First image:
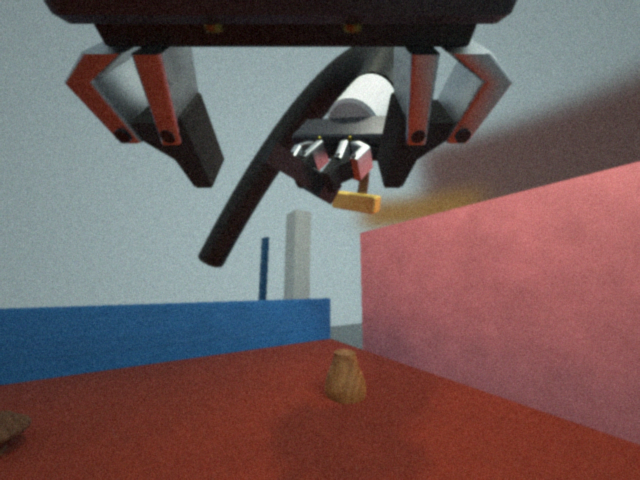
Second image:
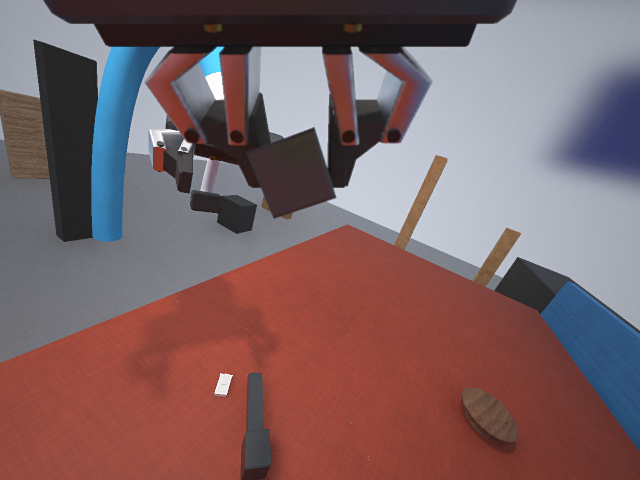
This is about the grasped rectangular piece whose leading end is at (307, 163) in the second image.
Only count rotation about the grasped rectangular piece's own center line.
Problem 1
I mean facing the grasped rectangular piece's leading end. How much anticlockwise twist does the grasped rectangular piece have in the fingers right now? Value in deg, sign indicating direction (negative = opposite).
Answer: -19
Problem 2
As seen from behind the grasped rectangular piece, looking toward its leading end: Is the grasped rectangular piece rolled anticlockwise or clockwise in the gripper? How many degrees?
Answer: anticlockwise, 19 deg
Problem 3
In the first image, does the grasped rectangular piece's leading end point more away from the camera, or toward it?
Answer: toward
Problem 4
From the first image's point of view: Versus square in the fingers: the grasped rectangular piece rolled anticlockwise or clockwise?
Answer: clockwise
